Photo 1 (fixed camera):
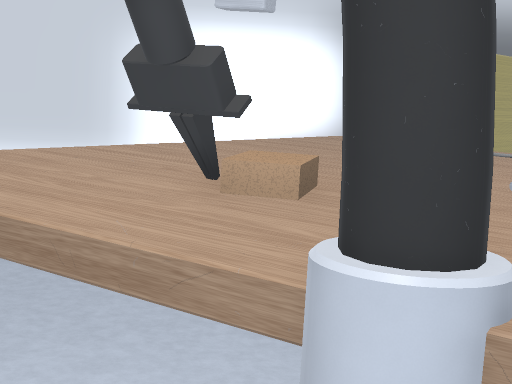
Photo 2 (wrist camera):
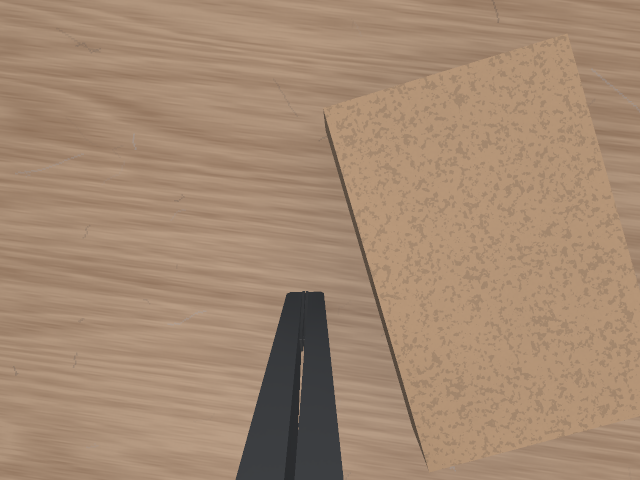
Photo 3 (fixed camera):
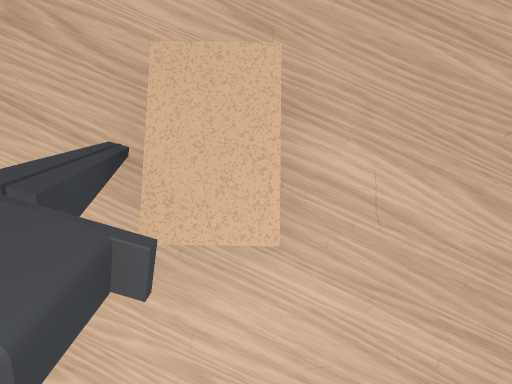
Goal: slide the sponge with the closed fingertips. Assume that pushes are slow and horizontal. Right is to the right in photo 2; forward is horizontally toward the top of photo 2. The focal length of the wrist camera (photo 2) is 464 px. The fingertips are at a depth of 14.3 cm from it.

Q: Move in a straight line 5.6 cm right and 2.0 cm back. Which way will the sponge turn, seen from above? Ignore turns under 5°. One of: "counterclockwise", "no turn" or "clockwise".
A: counterclockwise
